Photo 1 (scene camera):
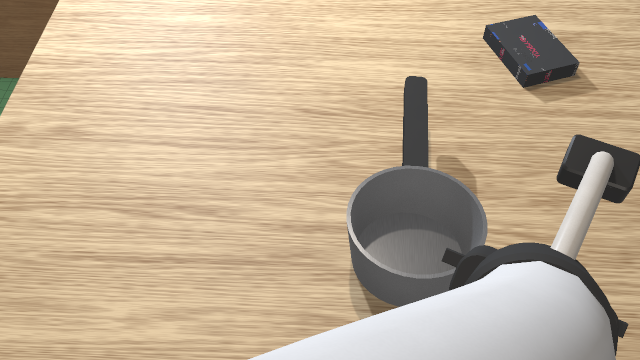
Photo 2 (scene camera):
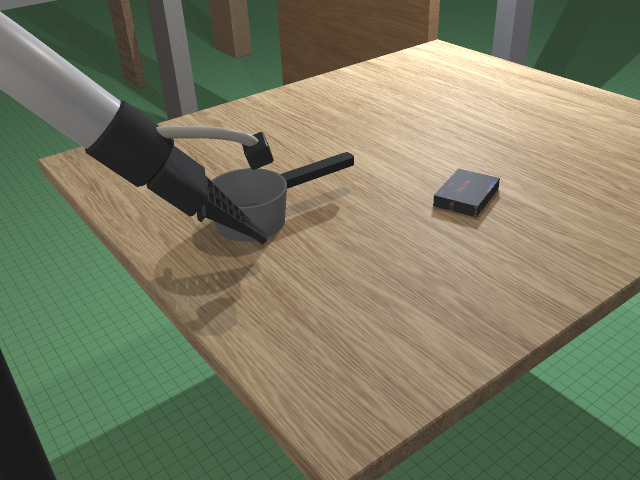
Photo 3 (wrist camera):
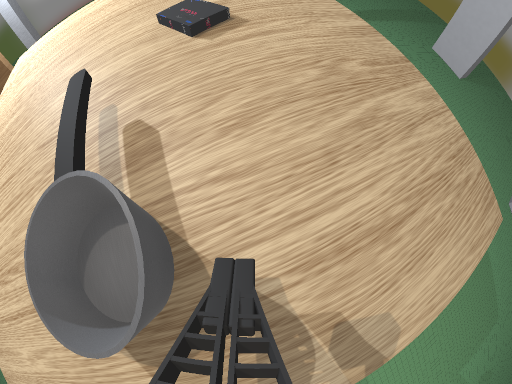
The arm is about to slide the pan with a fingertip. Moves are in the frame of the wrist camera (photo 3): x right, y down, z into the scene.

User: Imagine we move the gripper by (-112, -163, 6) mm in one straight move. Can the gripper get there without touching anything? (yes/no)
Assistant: yes
